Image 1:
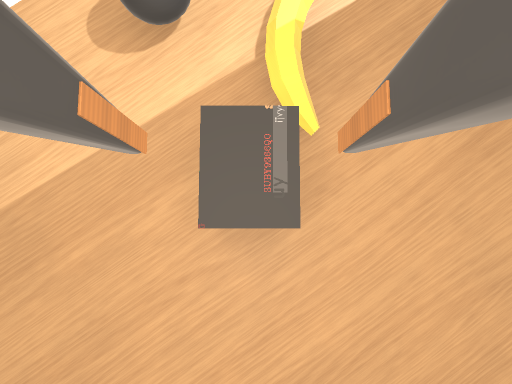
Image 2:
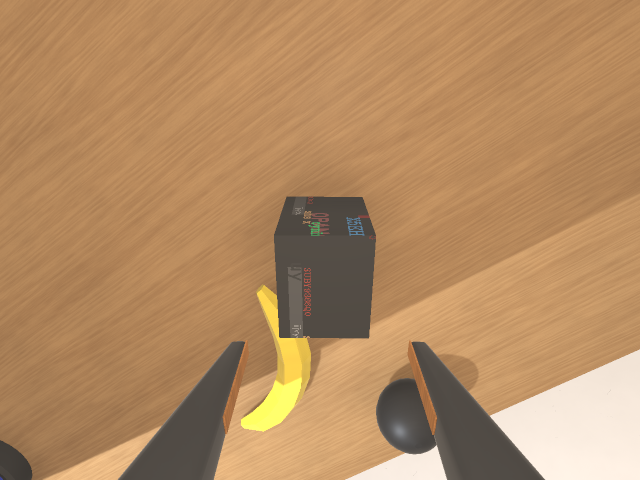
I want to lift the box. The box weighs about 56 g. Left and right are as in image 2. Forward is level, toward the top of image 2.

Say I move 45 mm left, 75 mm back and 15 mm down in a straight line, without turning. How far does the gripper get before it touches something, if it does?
All the way
